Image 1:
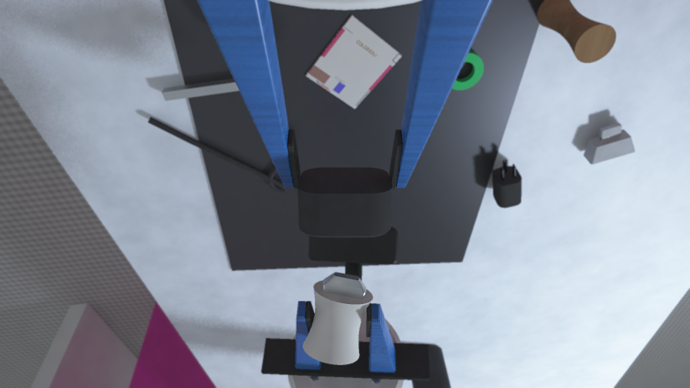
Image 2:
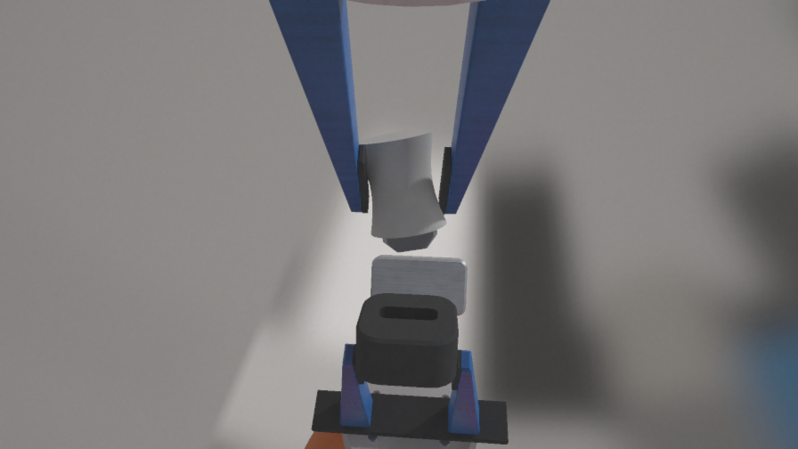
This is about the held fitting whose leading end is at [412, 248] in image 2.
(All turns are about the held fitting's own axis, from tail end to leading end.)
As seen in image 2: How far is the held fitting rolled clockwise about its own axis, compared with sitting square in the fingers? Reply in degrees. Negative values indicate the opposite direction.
0
